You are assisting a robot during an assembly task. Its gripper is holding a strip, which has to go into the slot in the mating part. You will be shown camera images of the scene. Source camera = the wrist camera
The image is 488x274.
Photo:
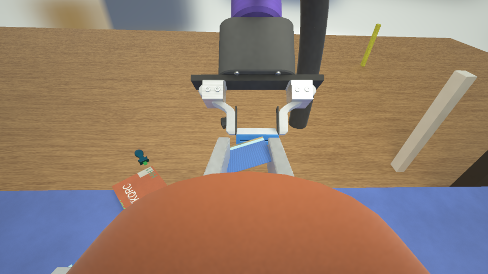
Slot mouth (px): (257, 140)
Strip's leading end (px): (245, 141)
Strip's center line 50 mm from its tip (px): (250, 167)
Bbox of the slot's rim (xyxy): [240, 140, 274, 141]
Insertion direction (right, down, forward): [0.01, -0.32, 0.95]
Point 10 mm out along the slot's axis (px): (258, 145)
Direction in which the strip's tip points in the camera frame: [-0.05, -0.25, 0.97]
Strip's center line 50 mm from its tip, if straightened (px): (244, 173)
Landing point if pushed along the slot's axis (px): (245, 138)
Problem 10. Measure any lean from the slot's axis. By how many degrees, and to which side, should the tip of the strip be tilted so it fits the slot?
4° to the right
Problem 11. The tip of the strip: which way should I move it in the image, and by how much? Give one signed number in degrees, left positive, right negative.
-4°
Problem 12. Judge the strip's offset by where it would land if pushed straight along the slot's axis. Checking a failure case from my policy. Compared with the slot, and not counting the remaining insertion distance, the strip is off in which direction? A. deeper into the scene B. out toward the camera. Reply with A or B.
B
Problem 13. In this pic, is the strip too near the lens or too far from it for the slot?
Too near
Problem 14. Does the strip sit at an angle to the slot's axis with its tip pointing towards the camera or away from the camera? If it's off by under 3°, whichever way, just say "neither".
Away
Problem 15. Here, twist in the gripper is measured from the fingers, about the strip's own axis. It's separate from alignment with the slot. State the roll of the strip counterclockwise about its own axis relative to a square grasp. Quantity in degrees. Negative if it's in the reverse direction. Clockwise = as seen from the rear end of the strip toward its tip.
17
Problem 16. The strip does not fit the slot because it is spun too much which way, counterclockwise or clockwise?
counterclockwise
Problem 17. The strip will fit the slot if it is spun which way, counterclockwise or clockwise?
clockwise
